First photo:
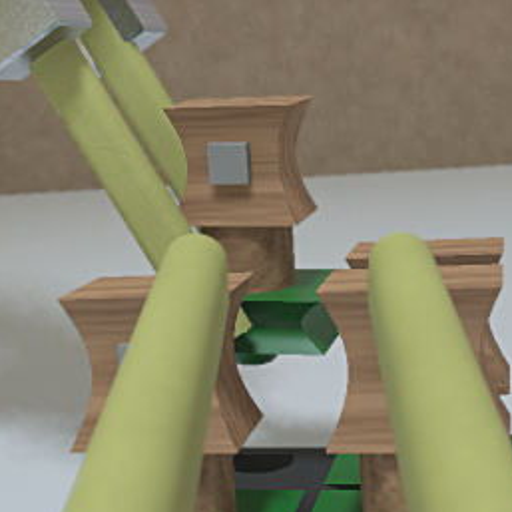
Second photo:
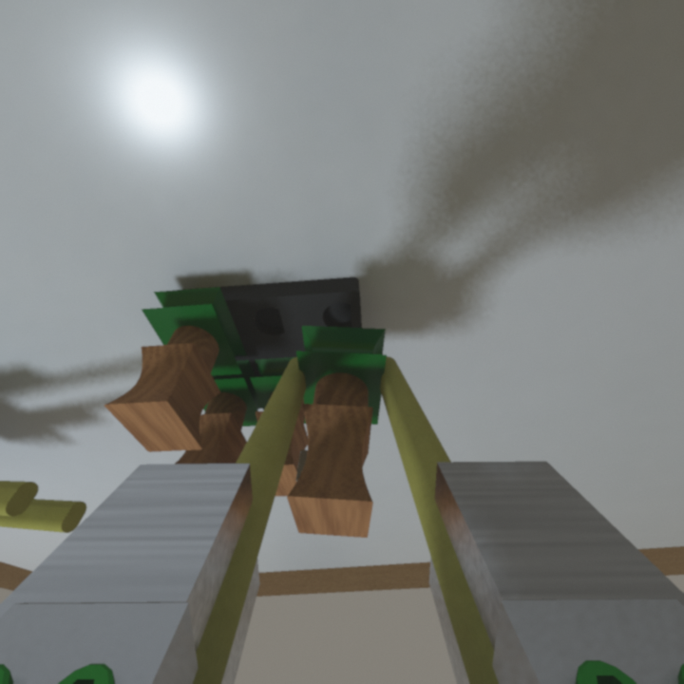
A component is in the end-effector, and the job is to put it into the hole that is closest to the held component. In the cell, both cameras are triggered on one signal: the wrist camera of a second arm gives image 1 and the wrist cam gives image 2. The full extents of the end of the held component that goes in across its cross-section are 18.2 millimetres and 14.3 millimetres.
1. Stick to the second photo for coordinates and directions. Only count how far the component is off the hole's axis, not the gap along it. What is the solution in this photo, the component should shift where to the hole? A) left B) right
A
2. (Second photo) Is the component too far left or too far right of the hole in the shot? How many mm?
Right, 1.7 mm
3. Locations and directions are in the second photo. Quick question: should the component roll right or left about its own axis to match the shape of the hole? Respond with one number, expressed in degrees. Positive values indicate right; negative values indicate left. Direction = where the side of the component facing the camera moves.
-4
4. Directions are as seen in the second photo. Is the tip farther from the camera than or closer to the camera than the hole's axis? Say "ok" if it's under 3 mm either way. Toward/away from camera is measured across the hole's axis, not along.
ok
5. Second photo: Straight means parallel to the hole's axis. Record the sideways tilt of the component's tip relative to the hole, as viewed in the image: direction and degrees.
Right, 4°
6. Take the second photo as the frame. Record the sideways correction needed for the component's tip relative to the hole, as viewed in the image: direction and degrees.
Left, 4°
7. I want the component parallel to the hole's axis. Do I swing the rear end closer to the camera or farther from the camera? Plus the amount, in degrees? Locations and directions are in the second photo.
closer, 2 degrees
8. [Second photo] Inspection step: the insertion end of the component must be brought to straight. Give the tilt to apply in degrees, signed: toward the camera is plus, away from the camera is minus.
-2°
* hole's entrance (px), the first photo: (260, 460)
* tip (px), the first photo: (254, 358)
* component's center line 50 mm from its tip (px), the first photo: (243, 170)
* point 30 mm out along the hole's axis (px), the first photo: (252, 349)
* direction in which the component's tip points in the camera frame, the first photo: [0.05, 0.99, 0.16]
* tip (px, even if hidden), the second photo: (344, 354)
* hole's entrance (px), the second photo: (340, 317)
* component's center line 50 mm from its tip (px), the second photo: (336, 462)
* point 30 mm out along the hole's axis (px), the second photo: (340, 360)
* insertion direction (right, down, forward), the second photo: [0.00, -0.68, 0.73]
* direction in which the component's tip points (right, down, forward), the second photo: [0.06, -0.70, 0.71]
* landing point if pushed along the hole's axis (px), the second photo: (344, 316)
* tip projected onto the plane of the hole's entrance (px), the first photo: (261, 458)
